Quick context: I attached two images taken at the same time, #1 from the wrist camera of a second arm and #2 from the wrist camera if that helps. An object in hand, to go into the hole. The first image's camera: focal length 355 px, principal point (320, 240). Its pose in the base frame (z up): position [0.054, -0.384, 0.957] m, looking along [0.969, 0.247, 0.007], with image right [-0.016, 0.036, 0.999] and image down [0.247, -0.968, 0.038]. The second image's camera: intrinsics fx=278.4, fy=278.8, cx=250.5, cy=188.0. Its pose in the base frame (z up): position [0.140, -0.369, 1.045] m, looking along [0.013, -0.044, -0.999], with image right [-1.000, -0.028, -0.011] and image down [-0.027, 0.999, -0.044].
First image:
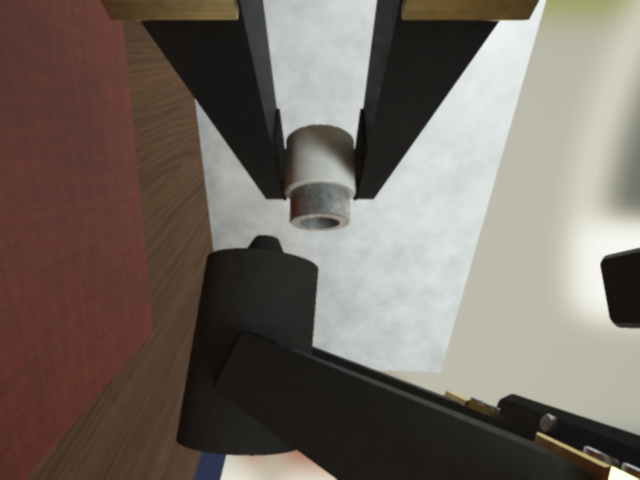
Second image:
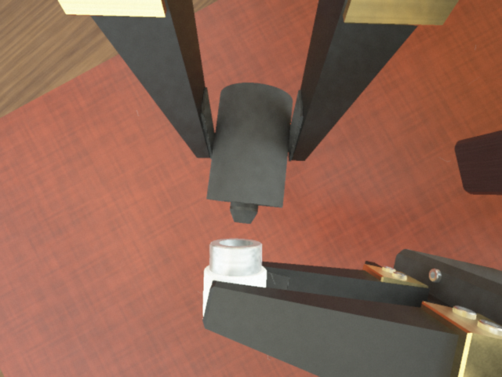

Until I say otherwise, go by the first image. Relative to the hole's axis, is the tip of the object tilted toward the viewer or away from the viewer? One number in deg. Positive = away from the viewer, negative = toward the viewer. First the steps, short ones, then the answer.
Tip at (266, 239)
30 mm back along its center line: (252, 360)
If it were straight, that would be at (262, 360)
The difference has a component of 1.3 px toward the viewer
At about 0.53 px/mm, that's 1.3 / 0.53 = 2.5 mm
Its back end leans asin(2.5 / 30) = 5° that way, so its tip points away from the viewer
=> 5
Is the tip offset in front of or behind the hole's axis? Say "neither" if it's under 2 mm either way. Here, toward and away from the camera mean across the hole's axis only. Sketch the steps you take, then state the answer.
The first image: tip at (266, 239), hole at (319, 223)
The second image: tip at (242, 222), hole at (236, 242)
Let g be the gap along the axis, d the offset away from the first image's camera, and s the offset to the right in the first image
s ≈ -13.9 mm
In the first image it looks 4.1 mm out along the axis: 0.96 g + 0.29 d + 0.02 s = 4.1
In the second image it looks 2.0 mm across the axis (right is positive): -0.99 d - 0.12 s = 2.0
Solving: g = 4.7 mm, d = -0.3 mm
=> neither
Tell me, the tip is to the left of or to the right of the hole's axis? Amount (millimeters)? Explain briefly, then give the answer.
Tip at (266, 239), hole at (319, 223)
Gap along the axis ≈ 4.7 mm
Pushed straight in, it lands at (267, 221)
Its miss has a component of 52.4 px to the left
Scale that way ≈ 3.77 px/mm
Offset = 52.4 / 3.77 = 13.9 mm
=> 13.9 mm left
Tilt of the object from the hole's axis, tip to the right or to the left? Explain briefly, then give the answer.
Tip at (266, 239)
30 mm back along its center line: (252, 360)
If it were straight, that would be at (262, 360)
The difference has a component of 9.4 px to the left
At about 4.27 px/mm, that's 9.4 / 4.27 = 2.2 mm
Its back end leans asin(2.2 / 30) = 4° that way, so its tip points to the right
=> right
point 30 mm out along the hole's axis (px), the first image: (319, 339)
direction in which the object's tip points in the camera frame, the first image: [0.07, -0.94, 0.33]
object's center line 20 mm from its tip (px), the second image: (248, 168)
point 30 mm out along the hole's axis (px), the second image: (238, 147)
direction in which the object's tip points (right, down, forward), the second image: [-0.11, 0.99, -0.08]
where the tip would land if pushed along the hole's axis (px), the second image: (242, 235)
